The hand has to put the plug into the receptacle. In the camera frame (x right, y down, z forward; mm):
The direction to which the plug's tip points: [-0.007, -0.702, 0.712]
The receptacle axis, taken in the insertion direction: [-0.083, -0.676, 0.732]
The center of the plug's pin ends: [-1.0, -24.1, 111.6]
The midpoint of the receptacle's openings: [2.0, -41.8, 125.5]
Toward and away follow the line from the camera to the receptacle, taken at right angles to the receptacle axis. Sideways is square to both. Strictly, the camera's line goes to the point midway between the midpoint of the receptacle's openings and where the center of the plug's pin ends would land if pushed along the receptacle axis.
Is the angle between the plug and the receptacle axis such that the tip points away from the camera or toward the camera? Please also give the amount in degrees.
1° toward
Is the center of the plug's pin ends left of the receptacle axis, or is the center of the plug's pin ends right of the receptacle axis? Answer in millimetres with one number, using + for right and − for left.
-5.3
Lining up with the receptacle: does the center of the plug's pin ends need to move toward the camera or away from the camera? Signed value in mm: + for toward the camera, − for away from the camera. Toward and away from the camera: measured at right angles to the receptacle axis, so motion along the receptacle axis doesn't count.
2.7
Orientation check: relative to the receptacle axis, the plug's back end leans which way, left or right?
Left
